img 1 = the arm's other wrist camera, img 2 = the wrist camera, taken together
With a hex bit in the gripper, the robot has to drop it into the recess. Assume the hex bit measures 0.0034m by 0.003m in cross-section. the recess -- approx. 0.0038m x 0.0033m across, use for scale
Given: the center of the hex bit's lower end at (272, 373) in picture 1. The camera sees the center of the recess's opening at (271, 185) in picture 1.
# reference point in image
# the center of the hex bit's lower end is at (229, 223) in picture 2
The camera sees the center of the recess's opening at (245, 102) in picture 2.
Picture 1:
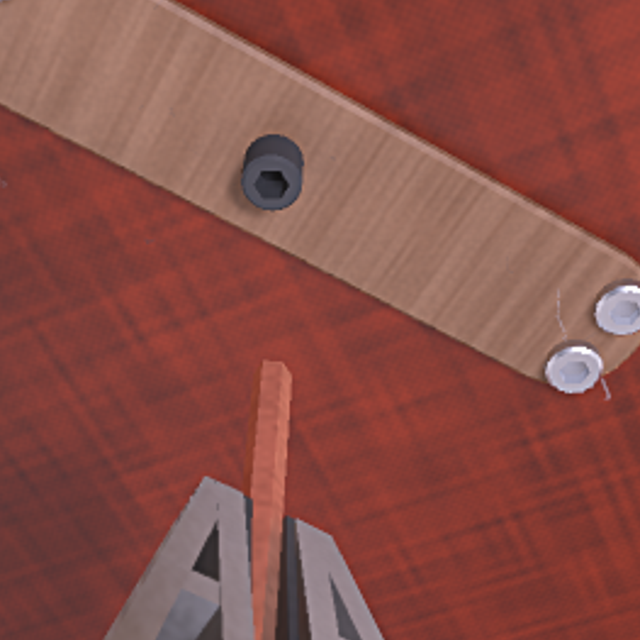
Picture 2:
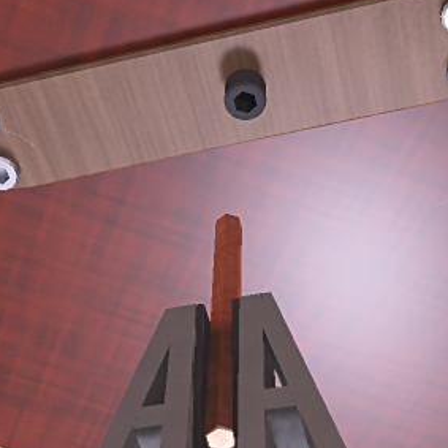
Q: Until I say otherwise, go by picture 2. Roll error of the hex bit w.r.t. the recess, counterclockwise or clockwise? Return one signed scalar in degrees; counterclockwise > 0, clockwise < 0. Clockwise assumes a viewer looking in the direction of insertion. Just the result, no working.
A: -1
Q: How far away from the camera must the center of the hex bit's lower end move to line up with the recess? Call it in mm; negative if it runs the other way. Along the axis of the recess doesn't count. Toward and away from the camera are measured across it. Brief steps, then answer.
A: Picture 2: tip at (229, 223), recess at (245, 102)
Picture 1: tip at (272, 373), recess at (271, 185)
Let g be the gap along the axis, d the offset away from picture 2's camera, and s the offset to the right in picture 2
s ≈ -1.9 mm
In picture 2 it looks 14.9 mm out along the axis: 0.44 g + 0.9 d + 0.01 s = 14.9
In picture 1 it looks 16.1 mm out along the axis: 0.47 g - 0.69 d - 0.55 s = 16.1
Solving: g = 32.8 mm, d = 0.5 mm
Answer: -0.5
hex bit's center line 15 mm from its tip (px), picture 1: (263, 481)
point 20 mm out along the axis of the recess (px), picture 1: (261, 286)
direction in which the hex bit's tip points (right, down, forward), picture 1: [0.04, -0.66, 0.75]
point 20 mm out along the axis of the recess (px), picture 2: (244, 169)
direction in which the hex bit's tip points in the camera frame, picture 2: [0.02, -0.59, 0.80]
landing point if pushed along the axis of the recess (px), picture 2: (232, 104)
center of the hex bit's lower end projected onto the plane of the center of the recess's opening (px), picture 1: (287, 193)
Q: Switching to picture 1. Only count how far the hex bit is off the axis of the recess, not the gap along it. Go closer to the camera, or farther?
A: Closer.
